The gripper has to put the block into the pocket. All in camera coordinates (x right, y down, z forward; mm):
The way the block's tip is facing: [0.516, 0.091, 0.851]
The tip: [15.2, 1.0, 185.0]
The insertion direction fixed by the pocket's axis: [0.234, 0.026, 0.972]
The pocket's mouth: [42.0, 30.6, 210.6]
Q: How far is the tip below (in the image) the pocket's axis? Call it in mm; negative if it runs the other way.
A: -28.9
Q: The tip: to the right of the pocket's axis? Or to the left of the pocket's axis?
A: left
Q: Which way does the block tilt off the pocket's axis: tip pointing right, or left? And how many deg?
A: right, 18 deg
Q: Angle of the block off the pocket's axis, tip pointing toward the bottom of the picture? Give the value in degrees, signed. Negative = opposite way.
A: 4
